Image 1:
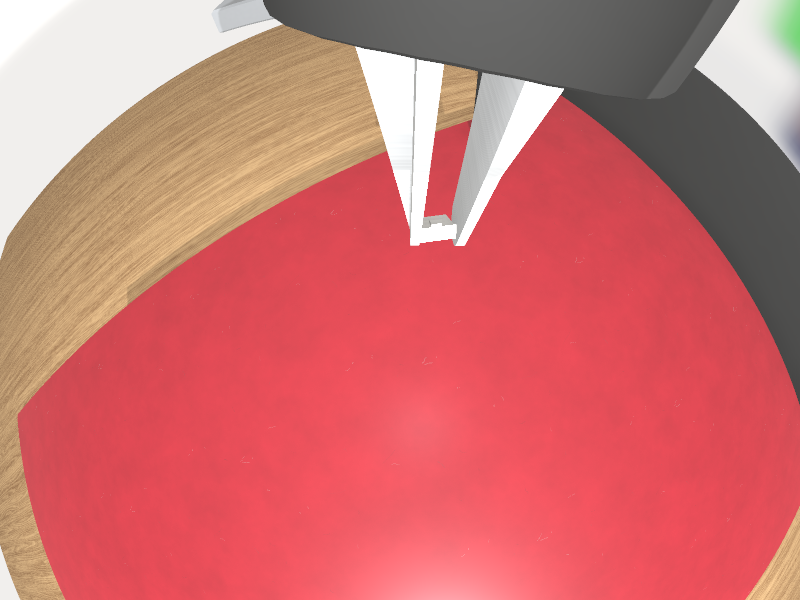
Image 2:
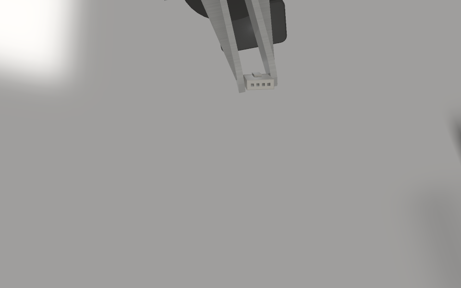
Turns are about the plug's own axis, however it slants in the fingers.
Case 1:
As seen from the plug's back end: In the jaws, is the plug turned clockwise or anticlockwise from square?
anticlockwise
